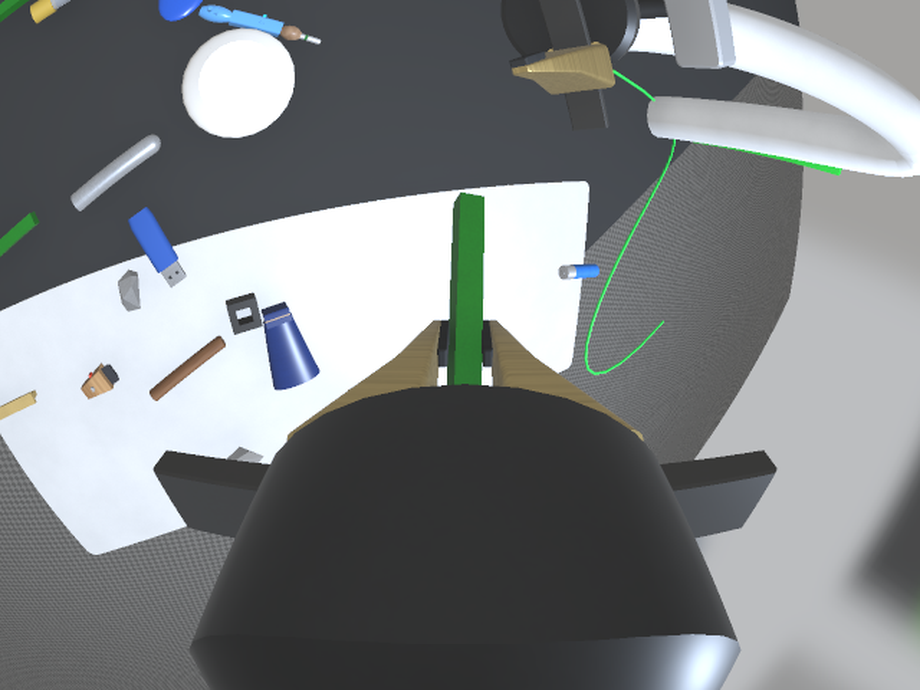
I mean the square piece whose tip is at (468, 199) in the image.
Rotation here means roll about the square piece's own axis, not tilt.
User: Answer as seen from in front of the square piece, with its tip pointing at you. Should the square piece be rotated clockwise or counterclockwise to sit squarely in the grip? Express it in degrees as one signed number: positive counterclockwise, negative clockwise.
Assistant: -18

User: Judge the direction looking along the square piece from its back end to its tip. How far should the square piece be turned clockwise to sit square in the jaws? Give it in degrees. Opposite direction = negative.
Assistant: -18
